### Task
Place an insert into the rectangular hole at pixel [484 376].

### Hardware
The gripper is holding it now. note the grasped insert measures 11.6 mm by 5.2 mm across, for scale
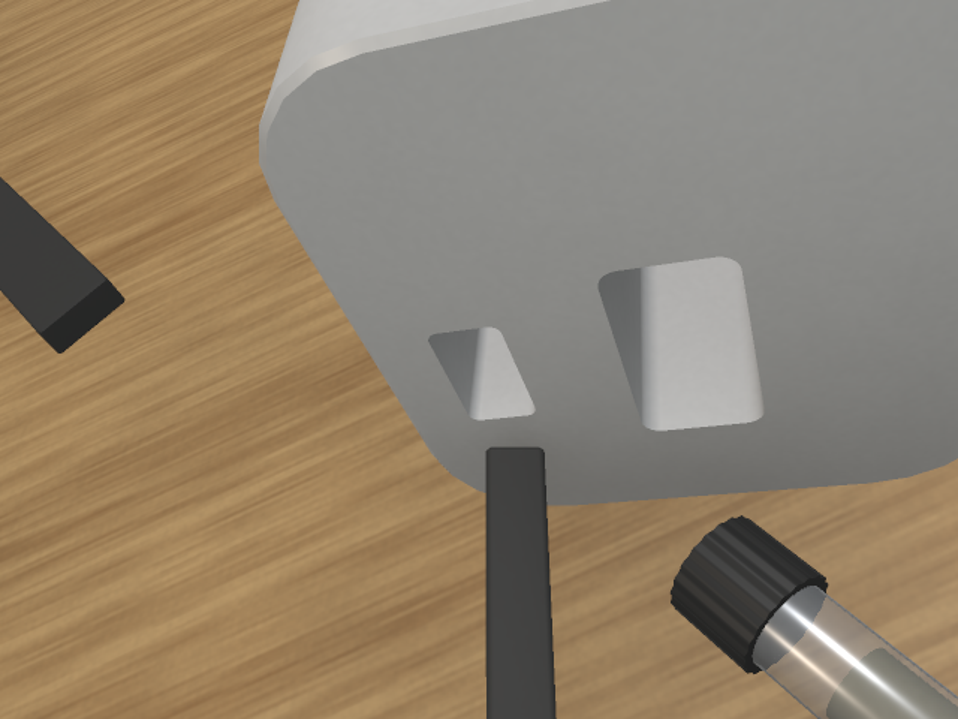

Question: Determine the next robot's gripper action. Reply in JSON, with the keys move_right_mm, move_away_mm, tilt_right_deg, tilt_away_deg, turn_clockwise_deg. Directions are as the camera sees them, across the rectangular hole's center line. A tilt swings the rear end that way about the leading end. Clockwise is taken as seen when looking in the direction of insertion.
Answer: {"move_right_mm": -3.4, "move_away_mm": -14.0, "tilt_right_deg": -5, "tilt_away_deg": 1, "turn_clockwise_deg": -17}
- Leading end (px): [513, 478]
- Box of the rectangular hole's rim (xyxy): [424, 325, 538, 421]
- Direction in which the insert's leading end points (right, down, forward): [0.00, -0.79, 0.61]
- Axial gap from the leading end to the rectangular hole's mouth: 1 mm
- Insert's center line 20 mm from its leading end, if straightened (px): [497, 688]
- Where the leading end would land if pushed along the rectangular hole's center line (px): [514, 466]
